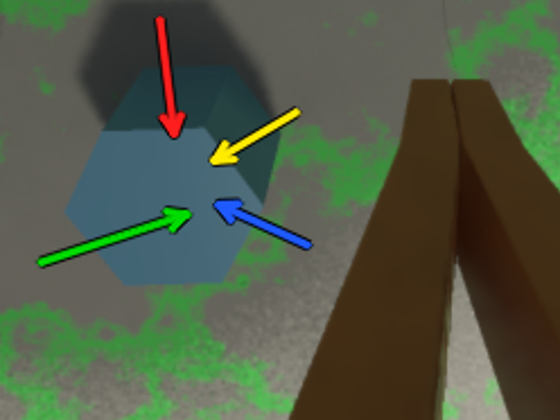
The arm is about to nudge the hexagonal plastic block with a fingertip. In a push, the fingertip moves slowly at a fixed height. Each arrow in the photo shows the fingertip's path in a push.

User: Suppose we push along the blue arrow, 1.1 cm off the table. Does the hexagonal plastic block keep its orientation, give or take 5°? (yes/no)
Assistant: no
